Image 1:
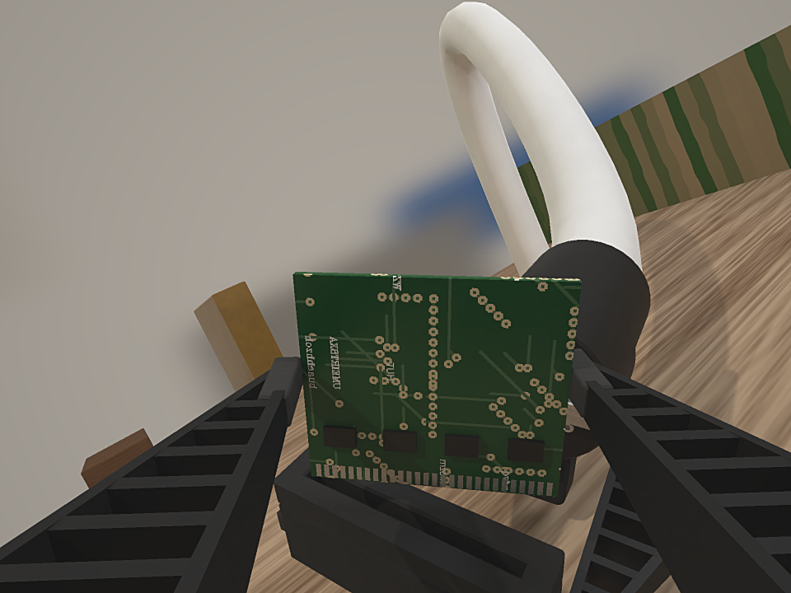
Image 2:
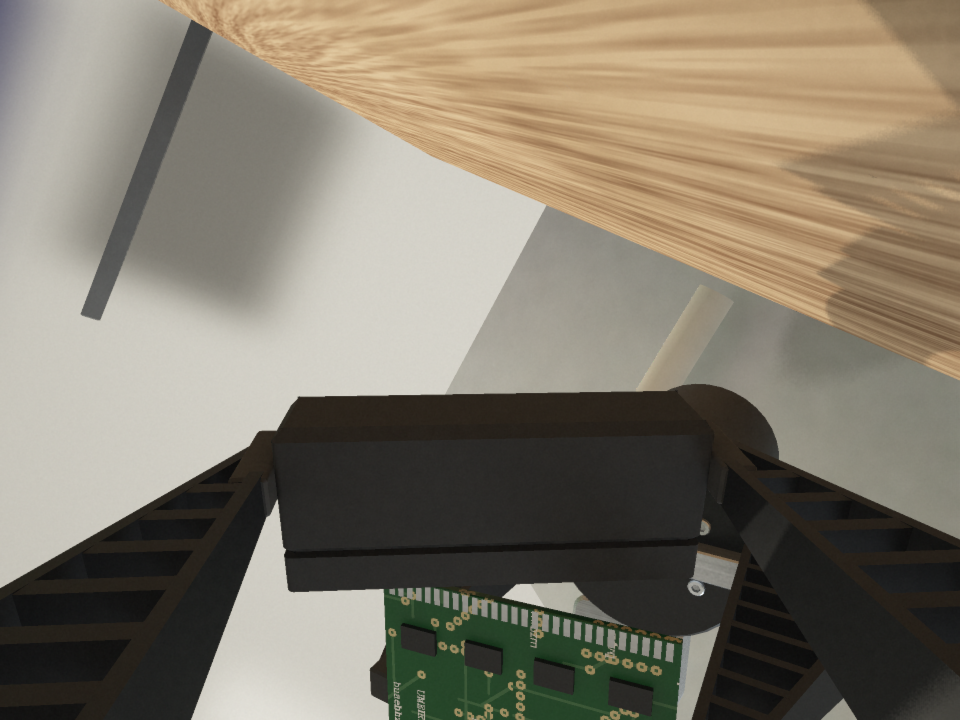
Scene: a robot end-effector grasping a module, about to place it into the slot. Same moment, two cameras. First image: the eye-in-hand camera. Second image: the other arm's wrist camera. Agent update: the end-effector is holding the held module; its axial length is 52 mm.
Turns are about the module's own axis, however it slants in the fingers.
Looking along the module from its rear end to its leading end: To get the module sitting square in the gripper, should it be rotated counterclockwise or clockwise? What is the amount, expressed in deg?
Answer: Counterclockwise, 10°
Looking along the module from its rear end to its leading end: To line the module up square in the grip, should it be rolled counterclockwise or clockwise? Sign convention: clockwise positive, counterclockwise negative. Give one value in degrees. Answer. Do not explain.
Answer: -10
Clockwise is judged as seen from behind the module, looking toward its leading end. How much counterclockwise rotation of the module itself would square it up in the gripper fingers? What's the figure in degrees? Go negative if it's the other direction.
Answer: 10
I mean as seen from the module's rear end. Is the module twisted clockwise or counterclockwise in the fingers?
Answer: Clockwise
